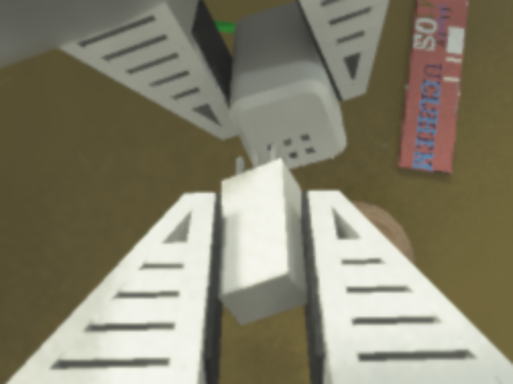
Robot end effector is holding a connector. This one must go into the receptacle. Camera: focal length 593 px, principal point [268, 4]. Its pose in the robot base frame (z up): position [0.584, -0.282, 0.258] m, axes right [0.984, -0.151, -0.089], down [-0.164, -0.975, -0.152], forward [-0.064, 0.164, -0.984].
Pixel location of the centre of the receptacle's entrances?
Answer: [290, 149]
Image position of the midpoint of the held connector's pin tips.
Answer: [261, 159]
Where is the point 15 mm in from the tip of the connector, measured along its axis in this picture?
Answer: [262, 223]
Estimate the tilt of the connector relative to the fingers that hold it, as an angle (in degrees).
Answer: 0
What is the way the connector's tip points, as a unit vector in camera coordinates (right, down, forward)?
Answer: [-0.02, -0.48, 0.88]
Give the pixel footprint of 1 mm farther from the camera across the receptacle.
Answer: 3.9
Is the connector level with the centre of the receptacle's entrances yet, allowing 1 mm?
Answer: no
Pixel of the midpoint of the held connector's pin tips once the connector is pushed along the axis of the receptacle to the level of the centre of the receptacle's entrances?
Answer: [260, 139]
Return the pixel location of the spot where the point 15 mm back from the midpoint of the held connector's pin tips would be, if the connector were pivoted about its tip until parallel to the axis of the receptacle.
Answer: [262, 223]
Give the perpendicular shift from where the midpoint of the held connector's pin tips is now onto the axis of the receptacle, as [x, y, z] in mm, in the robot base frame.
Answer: [5.3, -2.8, -2.2]
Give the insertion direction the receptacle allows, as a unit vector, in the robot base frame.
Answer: [0.00, 0.61, -0.79]
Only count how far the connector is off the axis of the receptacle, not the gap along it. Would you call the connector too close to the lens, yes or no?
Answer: Yes
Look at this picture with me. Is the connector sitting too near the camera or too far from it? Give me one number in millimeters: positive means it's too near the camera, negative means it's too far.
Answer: +2.9 mm
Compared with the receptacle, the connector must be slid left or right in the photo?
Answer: Right
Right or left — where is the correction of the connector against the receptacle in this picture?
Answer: Right
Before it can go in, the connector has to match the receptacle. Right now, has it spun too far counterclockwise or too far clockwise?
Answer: counterclockwise
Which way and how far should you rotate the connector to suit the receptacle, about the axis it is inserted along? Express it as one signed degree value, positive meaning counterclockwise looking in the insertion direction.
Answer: -7°
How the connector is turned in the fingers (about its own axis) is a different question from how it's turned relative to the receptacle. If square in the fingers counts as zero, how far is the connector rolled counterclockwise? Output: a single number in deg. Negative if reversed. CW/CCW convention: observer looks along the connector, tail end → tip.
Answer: +26
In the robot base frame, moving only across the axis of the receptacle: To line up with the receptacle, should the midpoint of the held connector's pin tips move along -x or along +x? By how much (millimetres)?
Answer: 5.3 mm +x
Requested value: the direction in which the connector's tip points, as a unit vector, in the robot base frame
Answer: [0.00, 0.61, -0.79]
